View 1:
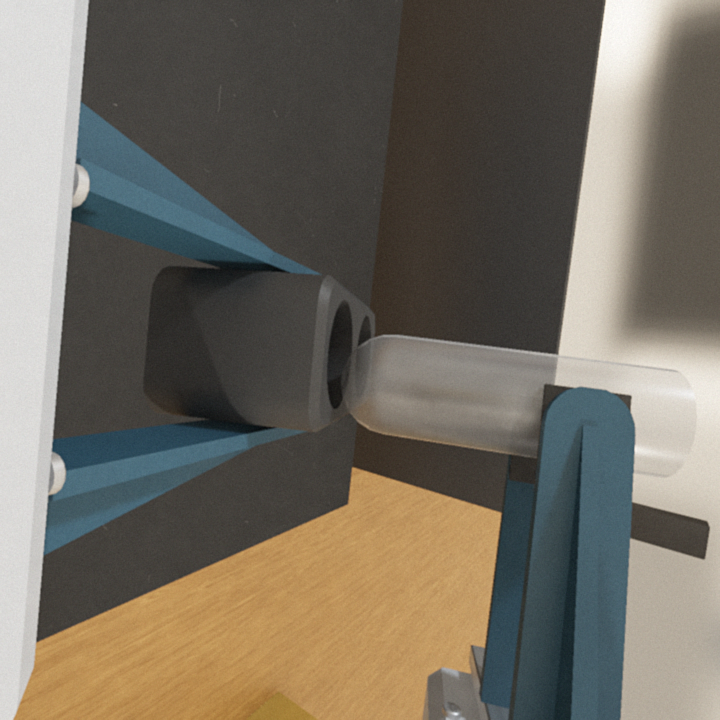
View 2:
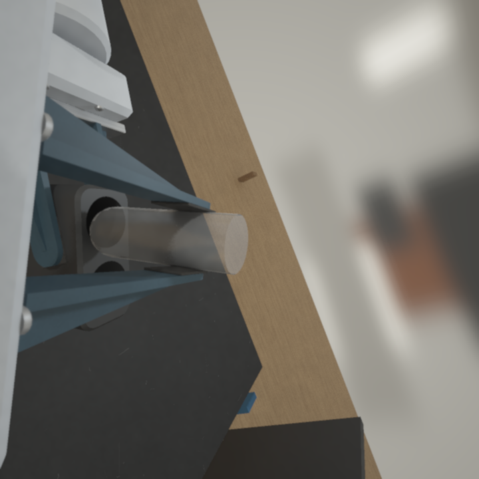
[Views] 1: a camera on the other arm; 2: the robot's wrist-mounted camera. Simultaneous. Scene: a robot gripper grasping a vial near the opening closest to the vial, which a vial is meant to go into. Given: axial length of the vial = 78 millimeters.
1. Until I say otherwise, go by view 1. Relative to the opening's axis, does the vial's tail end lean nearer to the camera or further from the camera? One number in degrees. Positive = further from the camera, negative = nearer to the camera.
1
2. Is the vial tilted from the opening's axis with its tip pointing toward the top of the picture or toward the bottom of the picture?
up
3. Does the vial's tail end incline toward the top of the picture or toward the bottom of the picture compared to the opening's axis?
down
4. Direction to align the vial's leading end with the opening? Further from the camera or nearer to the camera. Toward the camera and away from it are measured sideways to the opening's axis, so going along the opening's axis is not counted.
nearer
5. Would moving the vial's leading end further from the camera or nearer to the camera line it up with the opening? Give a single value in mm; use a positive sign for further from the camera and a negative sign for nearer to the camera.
-4.1
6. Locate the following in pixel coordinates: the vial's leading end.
(343, 377)
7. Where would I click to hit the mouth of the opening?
(341, 354)
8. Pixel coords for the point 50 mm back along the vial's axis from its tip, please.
(540, 405)
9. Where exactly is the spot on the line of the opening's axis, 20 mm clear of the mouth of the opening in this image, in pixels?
(419, 362)
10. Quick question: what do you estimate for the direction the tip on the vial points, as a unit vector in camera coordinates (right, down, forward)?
[-0.98, -0.13, 0.15]
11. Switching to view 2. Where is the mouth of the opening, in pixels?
(107, 222)
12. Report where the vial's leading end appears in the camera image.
(99, 230)
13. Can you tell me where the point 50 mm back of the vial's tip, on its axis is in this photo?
(180, 238)
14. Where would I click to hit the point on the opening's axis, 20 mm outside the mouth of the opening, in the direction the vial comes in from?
(137, 224)
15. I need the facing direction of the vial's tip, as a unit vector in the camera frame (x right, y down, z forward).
[-0.93, -0.09, 0.37]
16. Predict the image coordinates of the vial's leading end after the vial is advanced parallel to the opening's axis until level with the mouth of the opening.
(98, 230)
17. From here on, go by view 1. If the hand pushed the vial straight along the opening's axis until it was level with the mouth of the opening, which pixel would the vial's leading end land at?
(342, 377)
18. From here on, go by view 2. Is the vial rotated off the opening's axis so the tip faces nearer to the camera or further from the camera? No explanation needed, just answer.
further
